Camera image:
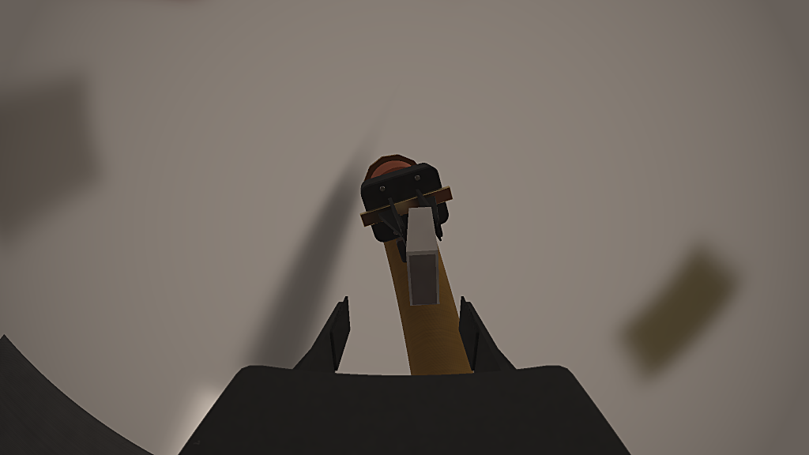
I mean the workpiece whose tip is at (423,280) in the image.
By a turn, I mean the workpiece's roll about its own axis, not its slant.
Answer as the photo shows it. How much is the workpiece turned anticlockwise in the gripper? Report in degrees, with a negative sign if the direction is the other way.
-12
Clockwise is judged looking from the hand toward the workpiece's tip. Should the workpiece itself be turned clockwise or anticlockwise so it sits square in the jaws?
clockwise
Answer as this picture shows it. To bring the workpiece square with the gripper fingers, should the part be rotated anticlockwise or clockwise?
anticlockwise
